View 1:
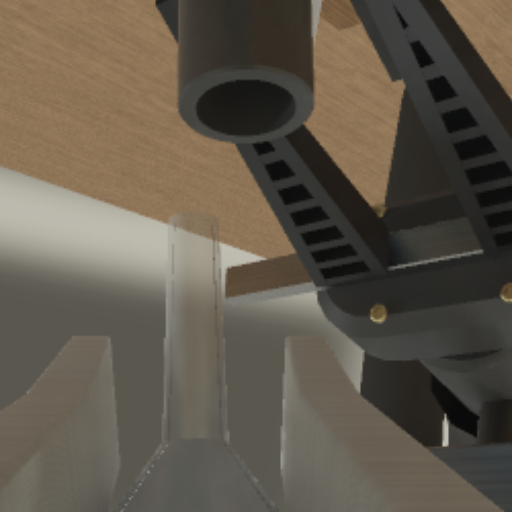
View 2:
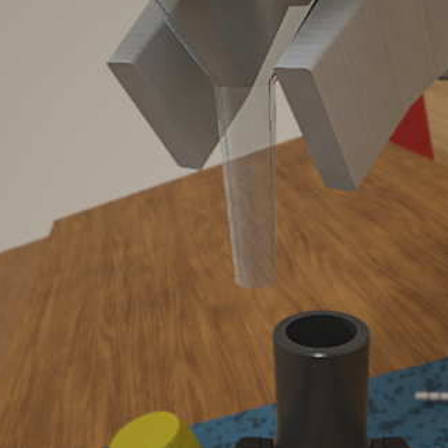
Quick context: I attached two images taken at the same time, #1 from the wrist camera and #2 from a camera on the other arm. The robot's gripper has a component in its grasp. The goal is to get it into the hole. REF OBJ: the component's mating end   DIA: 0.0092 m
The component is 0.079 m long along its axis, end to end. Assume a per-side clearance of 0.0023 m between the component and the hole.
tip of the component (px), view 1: (193, 221)
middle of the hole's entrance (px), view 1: (245, 109)
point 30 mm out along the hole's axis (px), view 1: (248, 322)
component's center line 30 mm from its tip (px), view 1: (195, 425)
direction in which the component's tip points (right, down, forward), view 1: [-0.01, -0.99, 0.15]
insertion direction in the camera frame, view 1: [-0.01, -0.98, 0.18]
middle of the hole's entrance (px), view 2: (321, 330)
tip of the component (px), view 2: (257, 280)
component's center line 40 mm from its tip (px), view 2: (240, 26)
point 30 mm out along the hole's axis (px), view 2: (320, 172)
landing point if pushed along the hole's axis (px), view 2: (260, 340)
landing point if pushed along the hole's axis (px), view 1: (193, 144)
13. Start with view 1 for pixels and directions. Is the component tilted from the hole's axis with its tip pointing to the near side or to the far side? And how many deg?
near side, 1°
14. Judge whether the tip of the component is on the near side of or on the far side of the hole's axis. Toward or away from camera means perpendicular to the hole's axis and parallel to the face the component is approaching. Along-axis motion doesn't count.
far side
